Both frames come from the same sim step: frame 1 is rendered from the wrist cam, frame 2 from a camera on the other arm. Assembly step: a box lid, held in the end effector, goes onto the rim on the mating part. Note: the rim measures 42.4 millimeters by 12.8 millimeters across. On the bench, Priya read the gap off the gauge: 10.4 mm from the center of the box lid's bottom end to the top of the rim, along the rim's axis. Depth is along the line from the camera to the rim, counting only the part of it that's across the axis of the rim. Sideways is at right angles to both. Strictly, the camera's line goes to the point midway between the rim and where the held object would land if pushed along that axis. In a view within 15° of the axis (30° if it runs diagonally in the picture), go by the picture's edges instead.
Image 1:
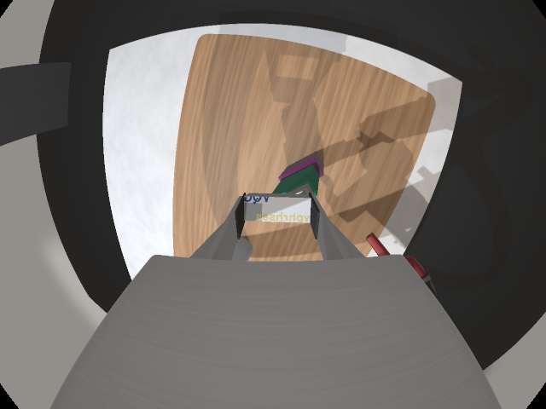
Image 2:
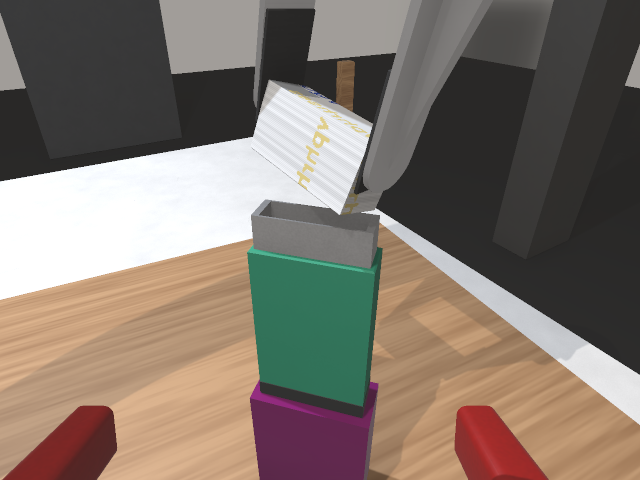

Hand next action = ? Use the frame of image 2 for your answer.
Swing the box lid's back end 18.6° to the left, pivoting on its leading end. Turn it 30.4° anticlockwise, as seen from its back end. Move the box lid 2.0 mm to the right and 7.8 mm toward the viewer. Then guide it straight on.
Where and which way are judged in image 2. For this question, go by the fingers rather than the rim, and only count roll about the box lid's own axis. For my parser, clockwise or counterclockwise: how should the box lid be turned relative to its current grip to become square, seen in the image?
counterclockwise
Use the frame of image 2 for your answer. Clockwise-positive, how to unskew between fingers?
-1.7°
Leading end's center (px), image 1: [277, 204]
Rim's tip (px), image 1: [288, 204]
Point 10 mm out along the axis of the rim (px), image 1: [286, 209]
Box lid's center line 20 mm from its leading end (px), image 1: [277, 208]
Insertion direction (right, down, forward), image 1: [0.24, -0.38, 0.89]
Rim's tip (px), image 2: [315, 215]
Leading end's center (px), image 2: [309, 177]
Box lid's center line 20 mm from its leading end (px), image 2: [329, 122]
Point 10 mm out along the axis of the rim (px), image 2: [315, 188]
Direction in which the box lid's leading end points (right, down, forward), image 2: [-0.32, 0.83, 0.46]
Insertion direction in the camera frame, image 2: [-0.01, 0.85, 0.52]
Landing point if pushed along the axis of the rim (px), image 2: [309, 204]
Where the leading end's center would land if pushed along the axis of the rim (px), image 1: [280, 199]
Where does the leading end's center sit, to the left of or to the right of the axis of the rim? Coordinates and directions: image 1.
Left
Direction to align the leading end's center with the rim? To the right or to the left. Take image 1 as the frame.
Right
